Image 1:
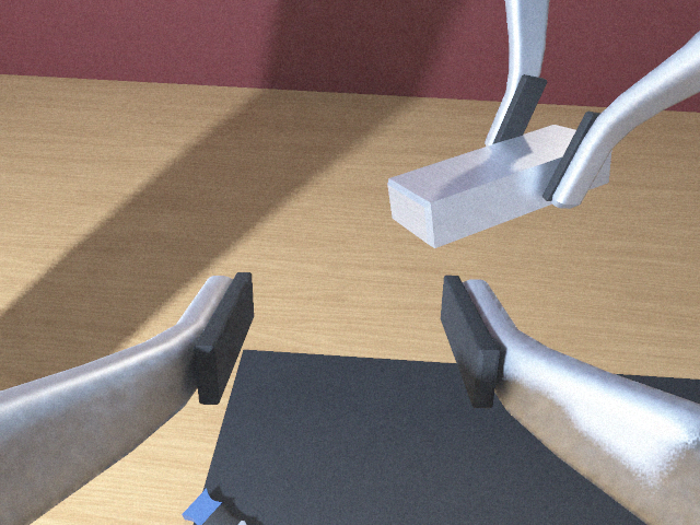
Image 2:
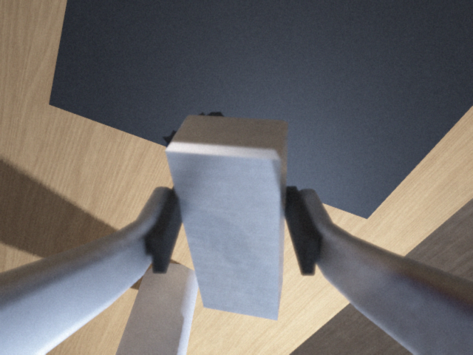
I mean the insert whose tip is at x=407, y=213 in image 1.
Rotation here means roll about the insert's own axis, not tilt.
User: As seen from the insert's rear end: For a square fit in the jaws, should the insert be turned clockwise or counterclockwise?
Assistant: Counterclockwise
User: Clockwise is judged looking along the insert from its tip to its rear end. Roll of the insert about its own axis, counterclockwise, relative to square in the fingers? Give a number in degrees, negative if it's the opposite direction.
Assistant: +12
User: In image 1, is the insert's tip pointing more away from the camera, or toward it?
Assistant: Toward
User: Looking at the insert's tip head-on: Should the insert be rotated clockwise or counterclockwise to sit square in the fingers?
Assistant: Clockwise
